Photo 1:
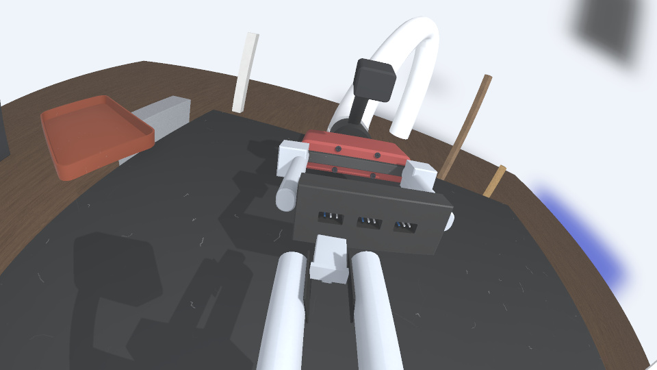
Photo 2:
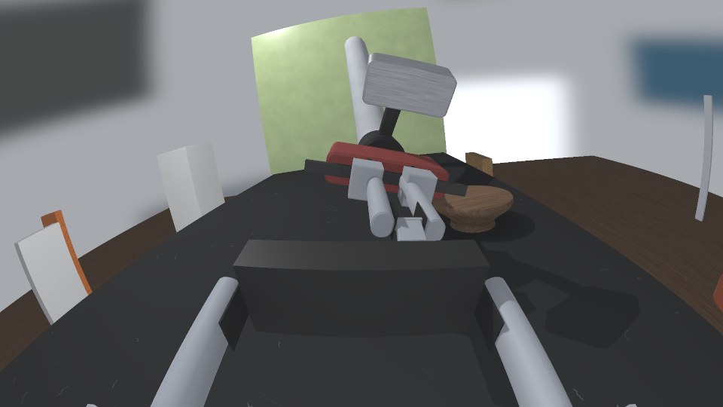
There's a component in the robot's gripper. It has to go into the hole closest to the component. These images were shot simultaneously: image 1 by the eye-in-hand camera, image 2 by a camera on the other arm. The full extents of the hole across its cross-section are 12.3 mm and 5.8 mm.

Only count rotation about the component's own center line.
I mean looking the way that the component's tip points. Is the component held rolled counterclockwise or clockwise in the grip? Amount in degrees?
11° clockwise
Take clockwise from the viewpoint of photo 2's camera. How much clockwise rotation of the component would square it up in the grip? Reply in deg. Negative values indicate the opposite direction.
11
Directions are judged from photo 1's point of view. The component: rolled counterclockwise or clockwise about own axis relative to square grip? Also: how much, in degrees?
11° clockwise
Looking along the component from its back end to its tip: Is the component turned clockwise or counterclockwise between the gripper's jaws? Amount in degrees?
11° clockwise
